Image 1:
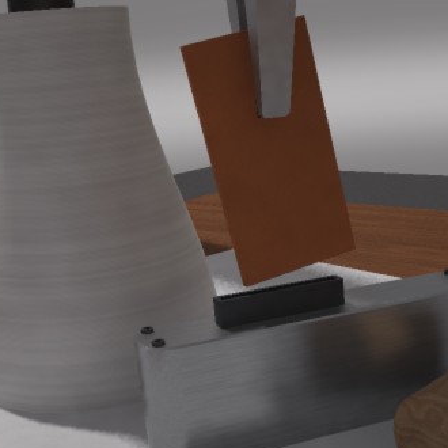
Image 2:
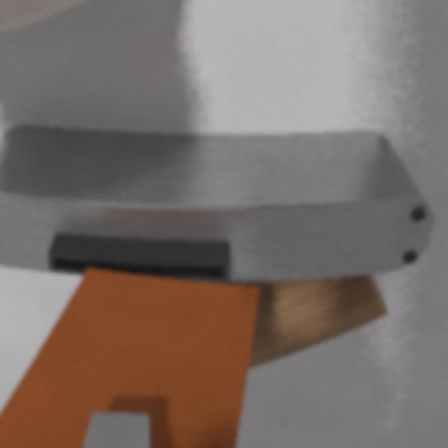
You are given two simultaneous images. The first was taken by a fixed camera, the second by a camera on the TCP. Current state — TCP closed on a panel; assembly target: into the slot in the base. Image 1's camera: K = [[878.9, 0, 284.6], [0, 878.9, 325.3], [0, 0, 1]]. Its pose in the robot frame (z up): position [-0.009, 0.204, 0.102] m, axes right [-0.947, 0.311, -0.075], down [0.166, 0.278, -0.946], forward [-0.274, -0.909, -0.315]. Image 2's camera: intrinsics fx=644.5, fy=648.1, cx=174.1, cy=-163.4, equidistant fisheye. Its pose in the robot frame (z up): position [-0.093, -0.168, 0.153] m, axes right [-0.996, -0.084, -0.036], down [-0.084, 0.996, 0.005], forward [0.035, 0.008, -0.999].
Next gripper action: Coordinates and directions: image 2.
Swing the panel's back end 9° right and 2° away from the camera, pivoting on its tip. Move the panel 8.2 mm left and 0.9 mm away from the camera. Then push it straight in.
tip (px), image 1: (300,267)
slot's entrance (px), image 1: (279,287)
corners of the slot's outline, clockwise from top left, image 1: (218,297), (333,276), (337,278), (222,300)
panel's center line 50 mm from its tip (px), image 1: (264,116)
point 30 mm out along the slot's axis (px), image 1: (271,197)
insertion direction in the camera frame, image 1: [0.08, 0.95, 0.32]
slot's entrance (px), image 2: (138,269)
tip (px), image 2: (171,283)
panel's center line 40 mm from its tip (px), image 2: (129,398)
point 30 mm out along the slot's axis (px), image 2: (126,353)
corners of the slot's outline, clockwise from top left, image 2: (54,257), (224,266), (223,276), (55,268)
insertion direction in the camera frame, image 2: [0.04, 0.00, 1.00]
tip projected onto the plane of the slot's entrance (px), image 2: (172,270)
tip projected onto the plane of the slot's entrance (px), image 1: (301,283)
